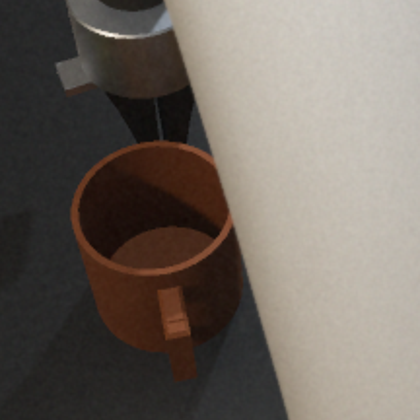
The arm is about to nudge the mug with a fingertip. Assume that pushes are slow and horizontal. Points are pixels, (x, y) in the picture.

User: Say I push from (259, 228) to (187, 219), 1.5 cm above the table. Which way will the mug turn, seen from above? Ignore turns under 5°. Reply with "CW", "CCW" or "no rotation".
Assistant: CCW
